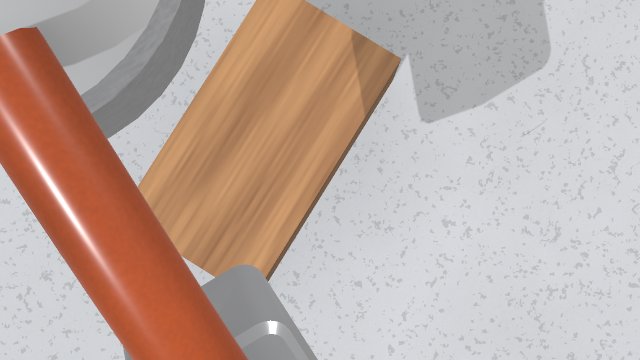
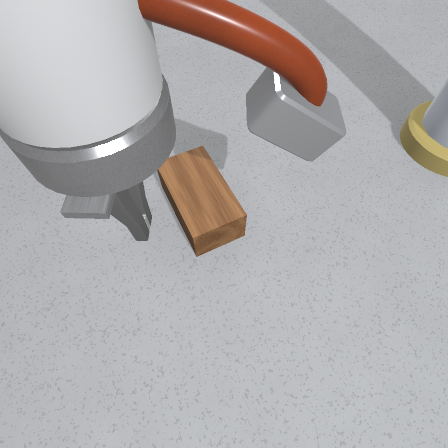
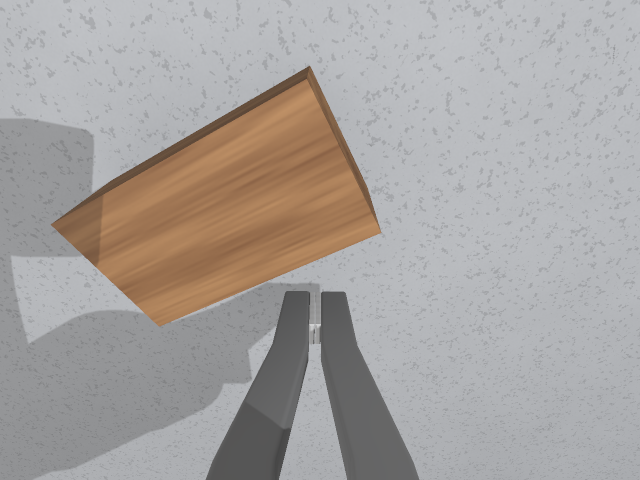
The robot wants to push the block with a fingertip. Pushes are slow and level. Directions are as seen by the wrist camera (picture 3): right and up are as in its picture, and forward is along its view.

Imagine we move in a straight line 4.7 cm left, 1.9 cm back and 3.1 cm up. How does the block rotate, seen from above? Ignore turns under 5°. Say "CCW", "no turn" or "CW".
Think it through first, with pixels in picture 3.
The push goes from (315, 301) to (173, 218).
In picture 3, it goes mostly left.
The center of mass is at (230, 203). Projected to the push's height, it's at (232, 199).
The push's line passes below the center of mass.
Pushing left, below the center of mass, turns it clockwise.
Answer: CW
